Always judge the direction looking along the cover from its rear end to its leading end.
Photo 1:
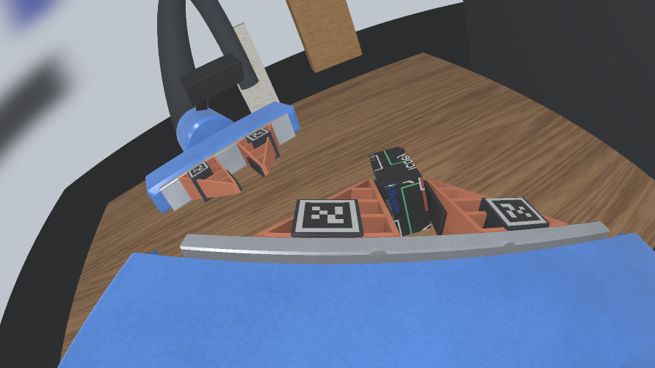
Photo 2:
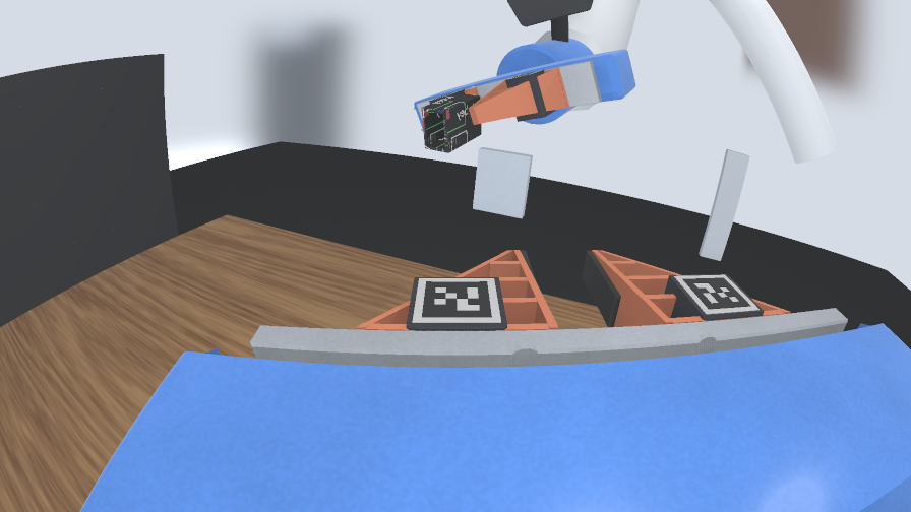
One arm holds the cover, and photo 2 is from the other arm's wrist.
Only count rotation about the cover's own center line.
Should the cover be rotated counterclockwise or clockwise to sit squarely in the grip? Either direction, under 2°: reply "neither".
clockwise

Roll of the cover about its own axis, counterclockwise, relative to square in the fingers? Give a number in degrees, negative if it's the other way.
18
